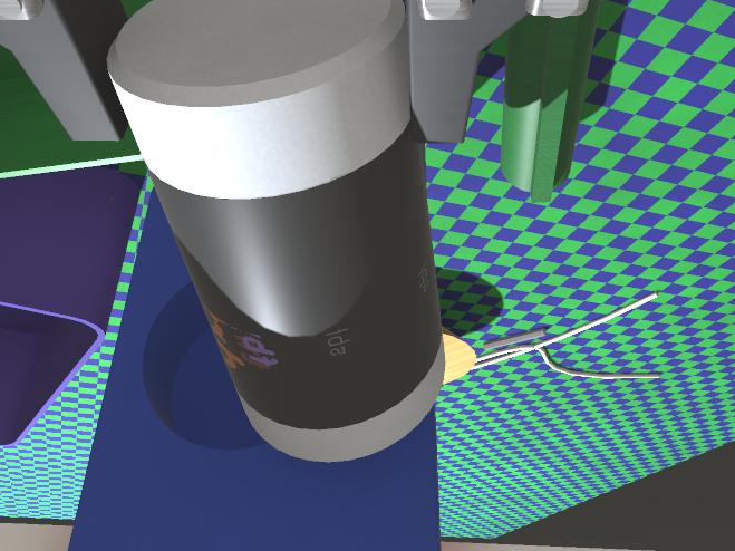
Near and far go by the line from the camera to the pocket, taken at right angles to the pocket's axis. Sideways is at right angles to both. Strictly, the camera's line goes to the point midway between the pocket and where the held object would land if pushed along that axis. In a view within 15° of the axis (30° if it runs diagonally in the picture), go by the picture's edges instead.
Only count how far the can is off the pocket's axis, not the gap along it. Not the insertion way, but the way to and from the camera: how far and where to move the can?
18.2 mm farther from the camera
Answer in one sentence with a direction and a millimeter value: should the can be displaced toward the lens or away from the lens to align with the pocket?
It should be displaced 18.2 mm away from the lens.
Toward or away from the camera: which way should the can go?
Away from the camera
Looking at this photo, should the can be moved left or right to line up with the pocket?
It should be moved left.
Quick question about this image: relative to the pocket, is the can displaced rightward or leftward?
It's displaced rightward.
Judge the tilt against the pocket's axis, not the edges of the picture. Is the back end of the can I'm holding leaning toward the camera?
No.
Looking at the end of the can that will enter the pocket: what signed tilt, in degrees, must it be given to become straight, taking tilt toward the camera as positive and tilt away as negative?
-17°
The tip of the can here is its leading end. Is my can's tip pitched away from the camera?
No.
